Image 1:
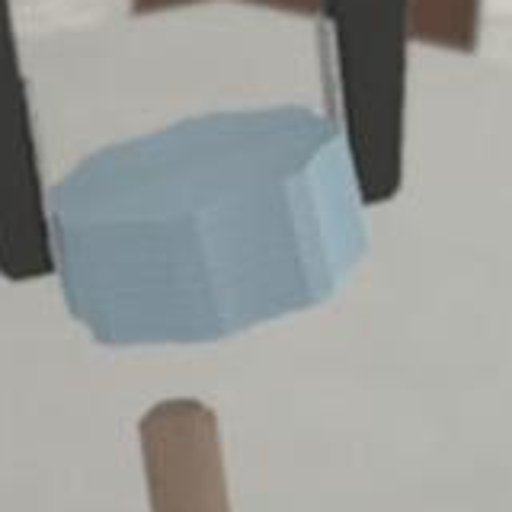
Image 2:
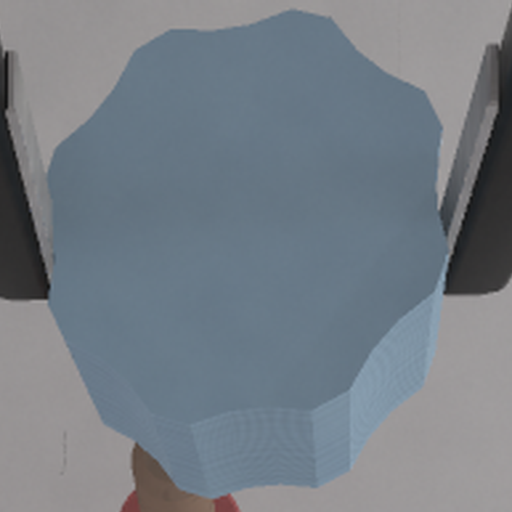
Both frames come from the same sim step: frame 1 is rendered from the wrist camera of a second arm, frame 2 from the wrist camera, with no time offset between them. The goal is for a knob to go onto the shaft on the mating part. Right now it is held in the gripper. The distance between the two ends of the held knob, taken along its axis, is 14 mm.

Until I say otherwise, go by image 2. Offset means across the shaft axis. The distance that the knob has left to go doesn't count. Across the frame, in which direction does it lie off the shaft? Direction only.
right
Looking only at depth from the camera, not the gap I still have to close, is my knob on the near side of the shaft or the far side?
It's on the far side.
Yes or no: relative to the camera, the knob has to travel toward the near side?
Yes
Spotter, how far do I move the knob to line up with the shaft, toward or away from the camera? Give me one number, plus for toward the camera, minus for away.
+7.1 mm
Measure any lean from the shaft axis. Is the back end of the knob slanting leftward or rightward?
It slants leftward.
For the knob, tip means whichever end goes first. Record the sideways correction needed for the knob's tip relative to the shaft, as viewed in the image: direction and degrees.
Left, 7°
